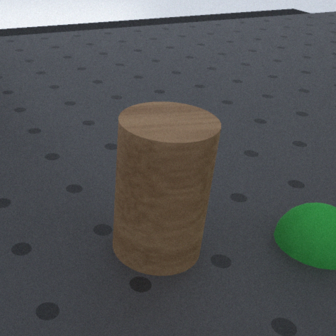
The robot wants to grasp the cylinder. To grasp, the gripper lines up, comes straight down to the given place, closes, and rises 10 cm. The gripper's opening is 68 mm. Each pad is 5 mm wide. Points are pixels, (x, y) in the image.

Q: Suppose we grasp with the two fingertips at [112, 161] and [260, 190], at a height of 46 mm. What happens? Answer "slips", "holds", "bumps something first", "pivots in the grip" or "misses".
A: holds
